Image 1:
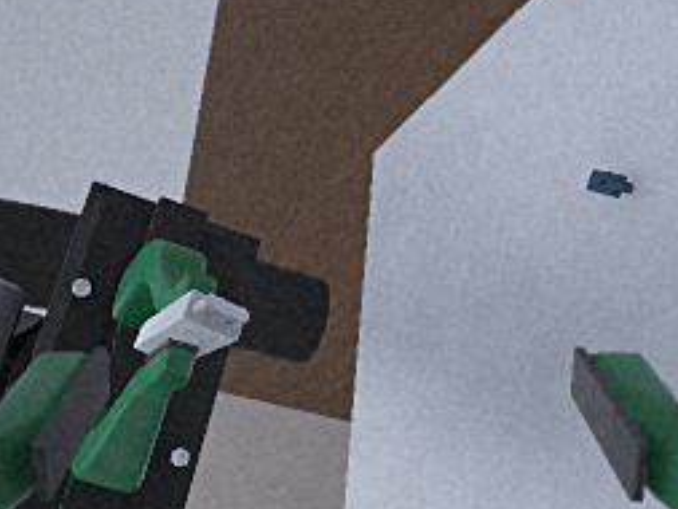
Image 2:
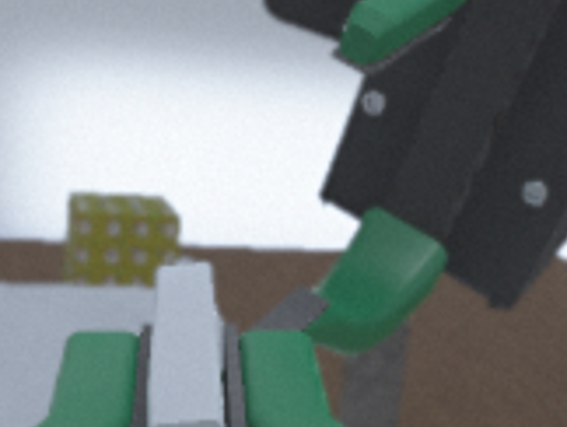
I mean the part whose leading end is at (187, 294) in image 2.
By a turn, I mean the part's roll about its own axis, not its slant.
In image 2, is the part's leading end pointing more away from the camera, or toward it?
away

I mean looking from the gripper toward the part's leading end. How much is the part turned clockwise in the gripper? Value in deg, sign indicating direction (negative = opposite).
-5
